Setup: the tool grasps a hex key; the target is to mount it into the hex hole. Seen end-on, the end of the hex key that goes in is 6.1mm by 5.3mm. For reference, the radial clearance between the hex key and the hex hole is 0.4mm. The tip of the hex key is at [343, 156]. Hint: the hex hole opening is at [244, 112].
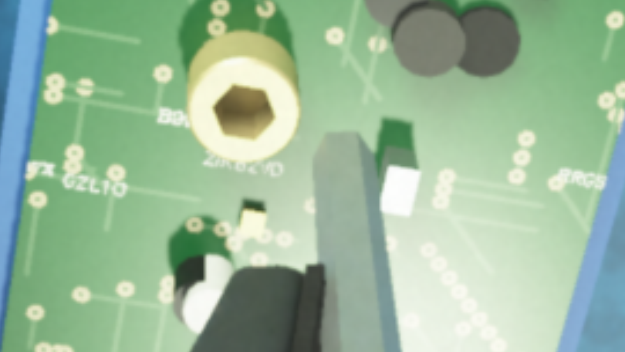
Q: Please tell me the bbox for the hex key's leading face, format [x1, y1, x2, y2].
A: [313, 129, 372, 182]
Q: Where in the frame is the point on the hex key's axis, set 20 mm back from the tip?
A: [350, 226]
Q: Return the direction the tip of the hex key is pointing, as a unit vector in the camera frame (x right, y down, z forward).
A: [-0.13, -0.38, 0.92]
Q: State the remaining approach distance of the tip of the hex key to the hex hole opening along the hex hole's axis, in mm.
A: 17 mm
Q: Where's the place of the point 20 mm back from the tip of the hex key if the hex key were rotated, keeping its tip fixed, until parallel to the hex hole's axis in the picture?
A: [354, 246]
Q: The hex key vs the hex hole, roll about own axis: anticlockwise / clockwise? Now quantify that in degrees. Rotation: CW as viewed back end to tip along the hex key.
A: 15 deg anticlockwise
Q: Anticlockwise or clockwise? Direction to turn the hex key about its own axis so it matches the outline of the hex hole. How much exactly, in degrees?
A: 15 deg clockwise
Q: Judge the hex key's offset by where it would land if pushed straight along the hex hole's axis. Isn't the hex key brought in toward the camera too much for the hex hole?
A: Yes
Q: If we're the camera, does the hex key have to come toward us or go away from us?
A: away from us
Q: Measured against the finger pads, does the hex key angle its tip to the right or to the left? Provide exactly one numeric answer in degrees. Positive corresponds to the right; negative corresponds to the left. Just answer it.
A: -5
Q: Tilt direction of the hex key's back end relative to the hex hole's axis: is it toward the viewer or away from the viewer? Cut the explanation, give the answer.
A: toward
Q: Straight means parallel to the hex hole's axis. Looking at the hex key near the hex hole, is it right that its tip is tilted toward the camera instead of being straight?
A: No
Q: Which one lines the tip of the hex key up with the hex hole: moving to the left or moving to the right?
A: left
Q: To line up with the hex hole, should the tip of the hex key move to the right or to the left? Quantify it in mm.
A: 10 mm left
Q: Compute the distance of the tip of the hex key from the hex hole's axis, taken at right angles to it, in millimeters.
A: 10
